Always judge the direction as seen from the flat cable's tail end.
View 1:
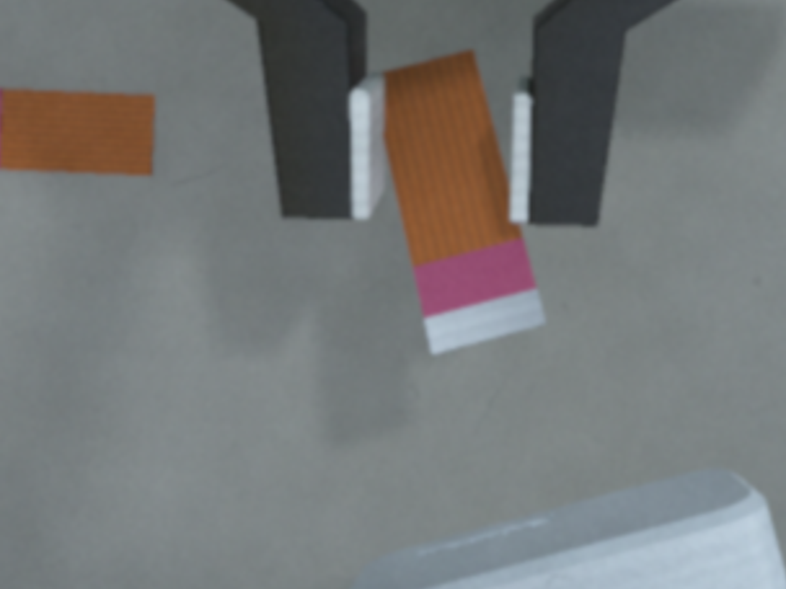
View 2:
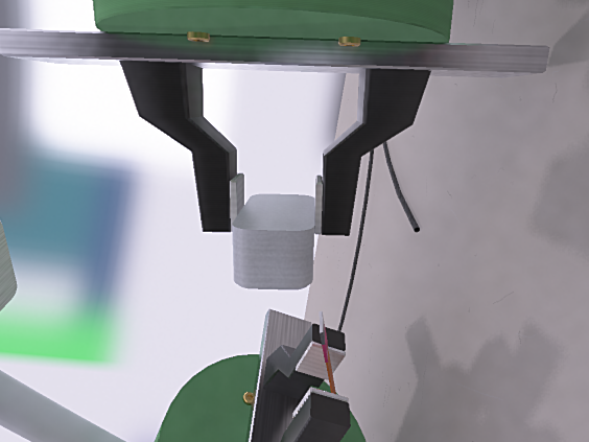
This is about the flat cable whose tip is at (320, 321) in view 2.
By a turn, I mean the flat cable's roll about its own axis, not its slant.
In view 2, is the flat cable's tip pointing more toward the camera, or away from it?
Toward

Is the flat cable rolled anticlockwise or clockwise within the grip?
Clockwise

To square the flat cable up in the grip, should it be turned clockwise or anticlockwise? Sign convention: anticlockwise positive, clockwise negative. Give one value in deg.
+3
